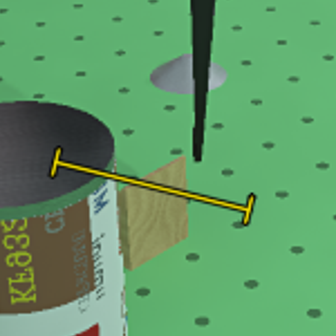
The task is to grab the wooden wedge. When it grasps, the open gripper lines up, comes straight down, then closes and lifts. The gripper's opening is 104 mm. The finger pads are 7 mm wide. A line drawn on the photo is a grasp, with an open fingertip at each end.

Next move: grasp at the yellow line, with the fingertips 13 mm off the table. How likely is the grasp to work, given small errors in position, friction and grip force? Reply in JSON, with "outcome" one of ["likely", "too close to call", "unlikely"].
{"outcome": "unlikely"}
